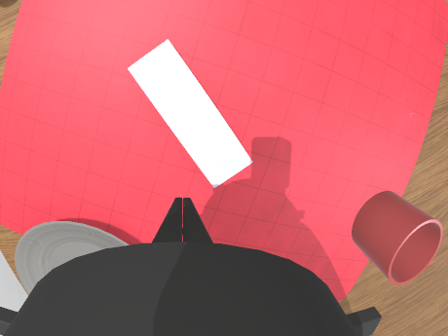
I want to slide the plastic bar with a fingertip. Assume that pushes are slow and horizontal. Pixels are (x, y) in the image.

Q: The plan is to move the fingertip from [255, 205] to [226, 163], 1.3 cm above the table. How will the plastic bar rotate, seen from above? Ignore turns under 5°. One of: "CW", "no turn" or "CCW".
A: no turn
